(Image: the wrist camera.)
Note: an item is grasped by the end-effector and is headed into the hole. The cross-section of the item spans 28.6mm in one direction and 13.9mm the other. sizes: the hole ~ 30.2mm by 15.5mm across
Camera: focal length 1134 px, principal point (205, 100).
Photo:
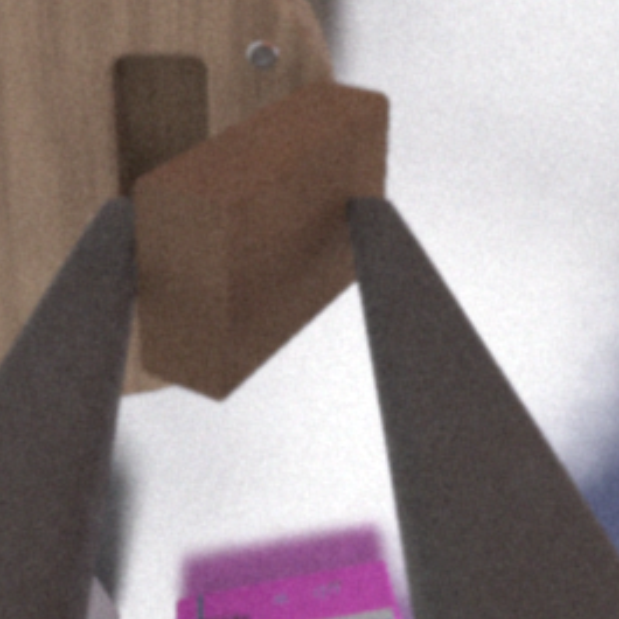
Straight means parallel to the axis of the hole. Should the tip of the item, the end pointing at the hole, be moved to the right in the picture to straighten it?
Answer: No

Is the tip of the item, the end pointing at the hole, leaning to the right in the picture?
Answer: Yes

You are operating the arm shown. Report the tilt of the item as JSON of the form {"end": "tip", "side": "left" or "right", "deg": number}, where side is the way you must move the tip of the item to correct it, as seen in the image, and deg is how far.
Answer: {"end": "tip", "side": "left", "deg": 32}

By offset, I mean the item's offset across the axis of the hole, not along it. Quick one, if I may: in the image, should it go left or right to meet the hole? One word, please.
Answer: left

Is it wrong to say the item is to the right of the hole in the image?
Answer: No

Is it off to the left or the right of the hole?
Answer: right

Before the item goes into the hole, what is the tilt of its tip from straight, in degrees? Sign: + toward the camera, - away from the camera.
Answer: -2°

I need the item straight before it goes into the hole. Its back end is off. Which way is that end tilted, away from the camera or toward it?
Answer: Toward the camera.
